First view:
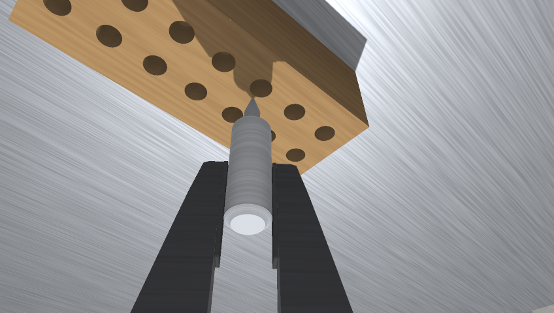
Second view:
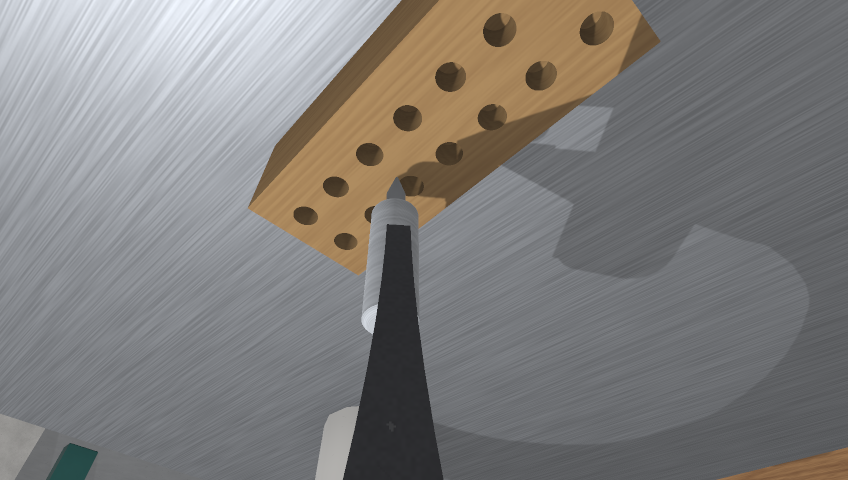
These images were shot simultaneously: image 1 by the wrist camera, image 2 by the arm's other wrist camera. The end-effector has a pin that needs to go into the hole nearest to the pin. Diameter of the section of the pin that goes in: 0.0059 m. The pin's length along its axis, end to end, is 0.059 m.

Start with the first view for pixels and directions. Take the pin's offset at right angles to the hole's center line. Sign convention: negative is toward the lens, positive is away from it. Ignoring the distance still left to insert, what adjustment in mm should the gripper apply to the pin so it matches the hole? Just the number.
-4.8

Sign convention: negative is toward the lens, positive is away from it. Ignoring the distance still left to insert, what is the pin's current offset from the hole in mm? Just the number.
4.8

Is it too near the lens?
No

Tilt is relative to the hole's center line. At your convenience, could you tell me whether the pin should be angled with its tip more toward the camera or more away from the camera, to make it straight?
Toward

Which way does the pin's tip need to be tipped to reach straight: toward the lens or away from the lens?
Toward the lens, by 2°.

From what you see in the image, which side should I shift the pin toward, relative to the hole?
The right

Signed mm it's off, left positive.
3.0 mm

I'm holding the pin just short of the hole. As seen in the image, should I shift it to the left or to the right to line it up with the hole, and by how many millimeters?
To the right, 3.0 mm
